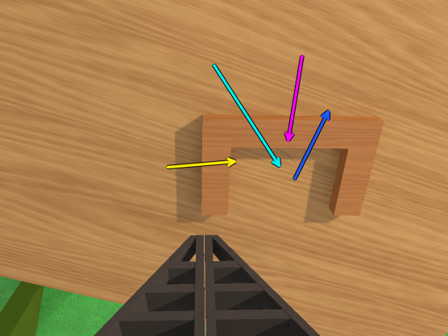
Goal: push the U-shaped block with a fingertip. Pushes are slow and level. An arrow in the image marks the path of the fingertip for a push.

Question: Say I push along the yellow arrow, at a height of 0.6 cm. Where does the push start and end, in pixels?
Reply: From (167, 167) to (234, 161)

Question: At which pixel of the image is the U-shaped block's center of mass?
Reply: (286, 155)

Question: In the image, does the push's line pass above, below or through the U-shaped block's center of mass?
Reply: Through it

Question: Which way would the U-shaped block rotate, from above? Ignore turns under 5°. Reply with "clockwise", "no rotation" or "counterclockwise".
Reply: no rotation
